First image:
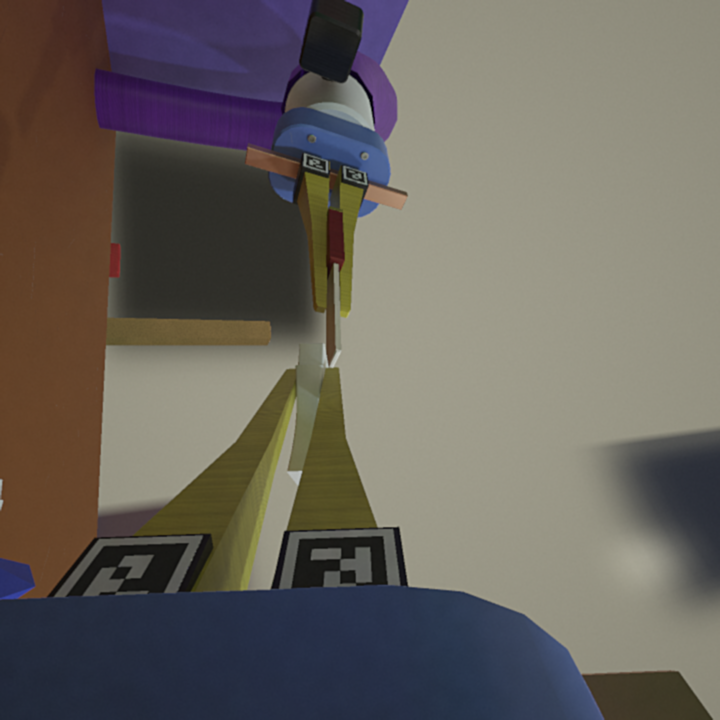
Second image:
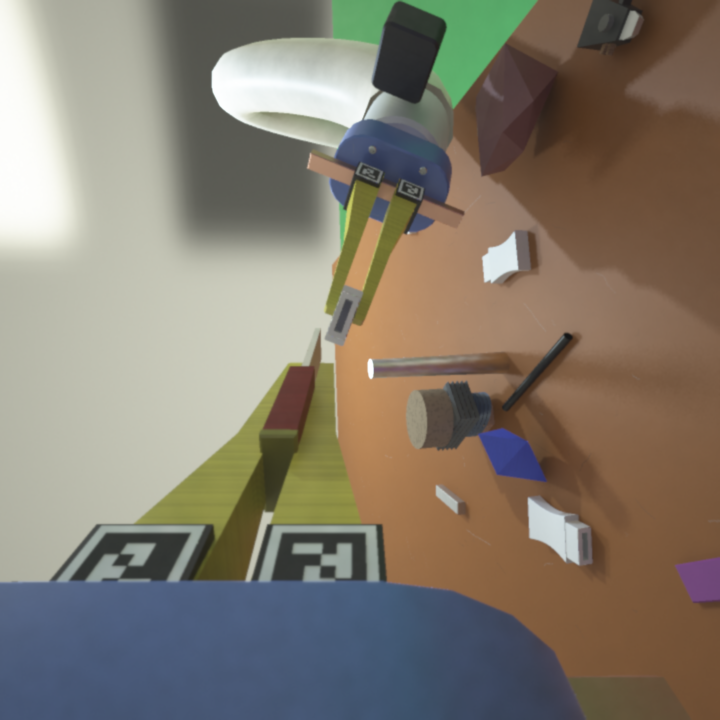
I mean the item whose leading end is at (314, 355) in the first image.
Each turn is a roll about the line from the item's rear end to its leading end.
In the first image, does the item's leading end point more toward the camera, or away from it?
Away
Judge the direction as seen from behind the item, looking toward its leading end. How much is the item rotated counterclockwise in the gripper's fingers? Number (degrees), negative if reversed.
0
